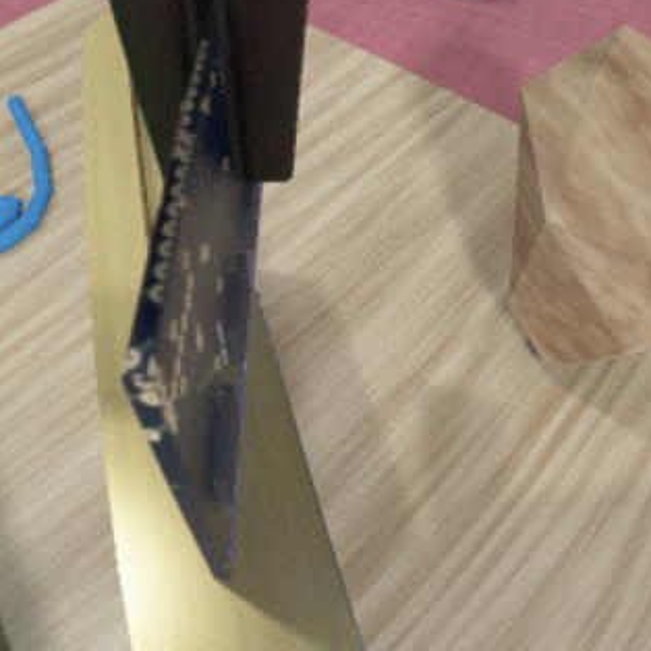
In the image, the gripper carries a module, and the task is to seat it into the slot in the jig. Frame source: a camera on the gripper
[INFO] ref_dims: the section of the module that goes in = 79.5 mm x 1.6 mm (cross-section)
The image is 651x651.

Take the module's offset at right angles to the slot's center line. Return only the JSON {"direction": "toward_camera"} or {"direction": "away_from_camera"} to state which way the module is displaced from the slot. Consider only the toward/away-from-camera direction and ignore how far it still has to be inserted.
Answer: {"direction": "toward_camera"}

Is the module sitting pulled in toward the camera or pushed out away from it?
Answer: Pulled in toward the camera, 9.9 mm.

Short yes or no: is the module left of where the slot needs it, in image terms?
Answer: No

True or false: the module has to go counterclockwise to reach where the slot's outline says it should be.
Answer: True.
